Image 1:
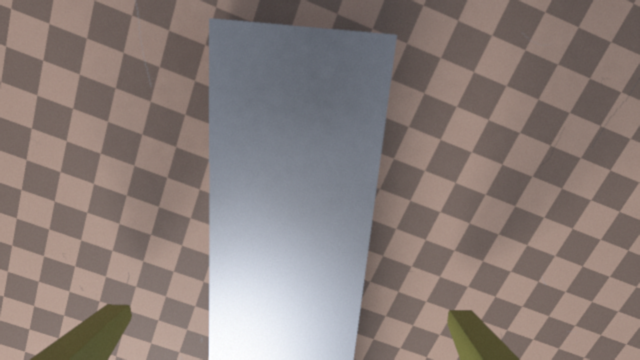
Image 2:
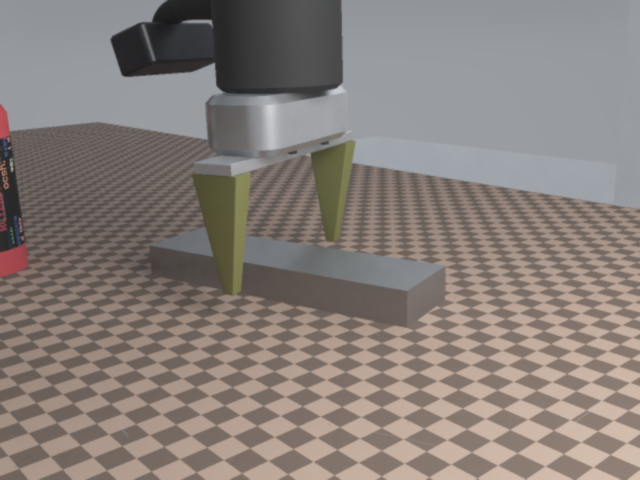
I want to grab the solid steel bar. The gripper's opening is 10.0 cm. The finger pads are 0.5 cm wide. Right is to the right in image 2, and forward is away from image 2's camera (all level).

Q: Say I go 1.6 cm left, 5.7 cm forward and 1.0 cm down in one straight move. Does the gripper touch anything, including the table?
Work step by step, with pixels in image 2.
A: Path of the gripper's tip: (287, 264) to (267, 253)
Height above the table: 1.3 cm to 0.3 cm
After 4.1 cm, a finger hits the solid steel bar at (230, 259).
Answer: Yes
